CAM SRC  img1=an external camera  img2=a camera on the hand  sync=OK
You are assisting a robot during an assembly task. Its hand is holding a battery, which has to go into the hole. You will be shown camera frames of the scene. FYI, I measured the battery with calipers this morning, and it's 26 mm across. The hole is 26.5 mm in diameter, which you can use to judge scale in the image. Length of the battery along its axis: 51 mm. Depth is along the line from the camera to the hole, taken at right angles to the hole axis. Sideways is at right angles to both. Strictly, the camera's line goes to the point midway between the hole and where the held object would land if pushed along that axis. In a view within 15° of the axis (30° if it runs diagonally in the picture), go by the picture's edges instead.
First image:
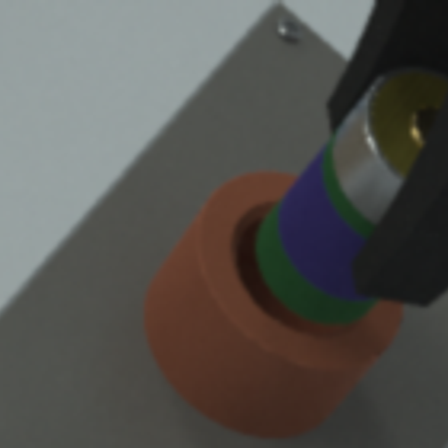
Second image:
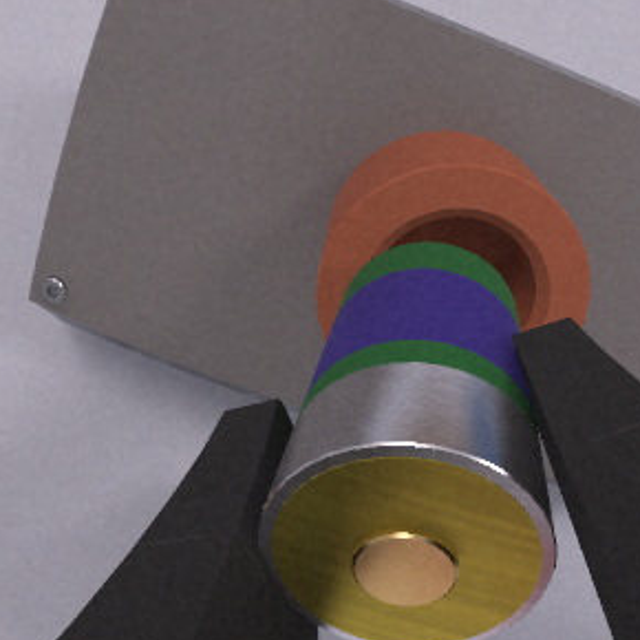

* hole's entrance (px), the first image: (303, 268)
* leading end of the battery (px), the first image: (318, 263)
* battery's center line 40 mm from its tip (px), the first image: (408, 160)
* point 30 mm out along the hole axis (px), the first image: (371, 181)
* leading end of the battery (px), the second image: (428, 324)
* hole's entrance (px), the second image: (456, 299)
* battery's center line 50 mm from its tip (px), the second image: (405, 563)
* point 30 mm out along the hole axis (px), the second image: (481, 398)
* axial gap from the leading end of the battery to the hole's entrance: 9 mm
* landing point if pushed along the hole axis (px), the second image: (424, 300)
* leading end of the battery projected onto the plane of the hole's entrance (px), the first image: (299, 288)

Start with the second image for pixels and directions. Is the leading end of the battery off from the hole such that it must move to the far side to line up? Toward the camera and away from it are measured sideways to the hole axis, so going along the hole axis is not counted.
yes

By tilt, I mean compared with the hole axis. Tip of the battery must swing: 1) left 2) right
1

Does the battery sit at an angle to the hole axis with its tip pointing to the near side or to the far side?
far side

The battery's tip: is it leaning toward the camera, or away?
away
